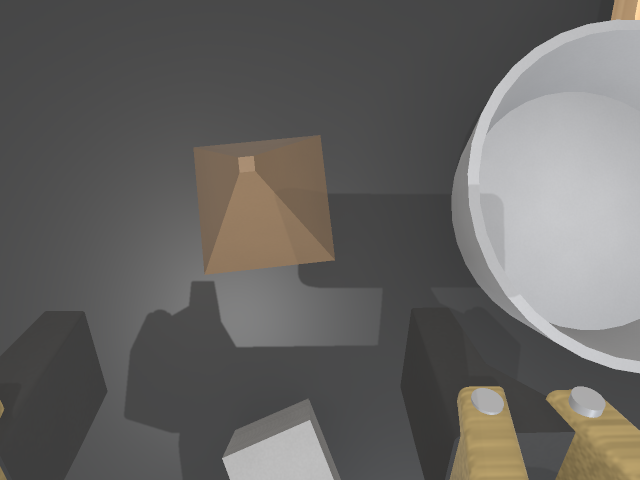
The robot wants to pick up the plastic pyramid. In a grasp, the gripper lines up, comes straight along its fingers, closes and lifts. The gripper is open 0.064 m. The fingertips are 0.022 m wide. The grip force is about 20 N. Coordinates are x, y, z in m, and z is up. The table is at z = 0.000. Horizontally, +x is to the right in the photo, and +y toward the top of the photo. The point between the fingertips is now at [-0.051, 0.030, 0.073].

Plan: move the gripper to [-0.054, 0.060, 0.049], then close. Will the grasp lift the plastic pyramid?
No
